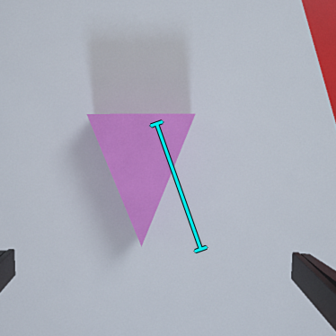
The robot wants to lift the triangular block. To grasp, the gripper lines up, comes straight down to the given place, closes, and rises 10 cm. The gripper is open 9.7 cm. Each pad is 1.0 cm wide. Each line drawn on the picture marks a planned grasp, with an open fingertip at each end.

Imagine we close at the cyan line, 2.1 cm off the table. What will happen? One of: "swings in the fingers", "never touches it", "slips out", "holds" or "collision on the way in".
collision on the way in
